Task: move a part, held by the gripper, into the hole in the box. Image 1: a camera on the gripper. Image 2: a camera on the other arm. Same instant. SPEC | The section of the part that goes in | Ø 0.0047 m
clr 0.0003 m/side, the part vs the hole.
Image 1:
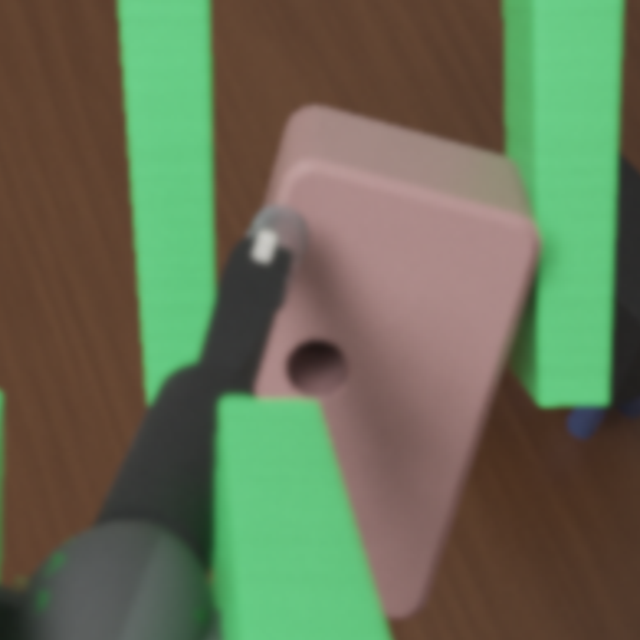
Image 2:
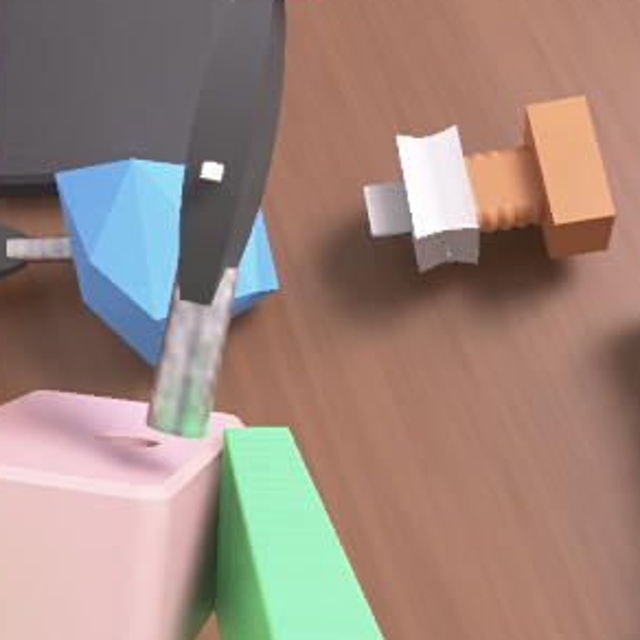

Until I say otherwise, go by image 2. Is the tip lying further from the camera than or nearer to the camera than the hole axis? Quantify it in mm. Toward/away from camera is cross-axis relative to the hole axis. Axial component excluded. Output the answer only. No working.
13.2 mm nearer
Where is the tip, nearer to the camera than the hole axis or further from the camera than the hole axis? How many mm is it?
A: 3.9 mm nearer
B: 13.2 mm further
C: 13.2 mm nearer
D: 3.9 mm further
C
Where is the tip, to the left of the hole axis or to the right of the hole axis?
Right
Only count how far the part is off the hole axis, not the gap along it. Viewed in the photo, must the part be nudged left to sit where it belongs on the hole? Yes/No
Yes
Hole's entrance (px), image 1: [316, 369]
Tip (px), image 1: [280, 231]
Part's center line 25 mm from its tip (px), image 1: [230, 354]
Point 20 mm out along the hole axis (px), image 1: [313, 476]
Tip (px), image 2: [175, 430]
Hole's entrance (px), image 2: [128, 440]
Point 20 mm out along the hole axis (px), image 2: [148, 206]
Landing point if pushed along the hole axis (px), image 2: [171, 477]
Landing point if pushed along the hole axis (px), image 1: [282, 217]
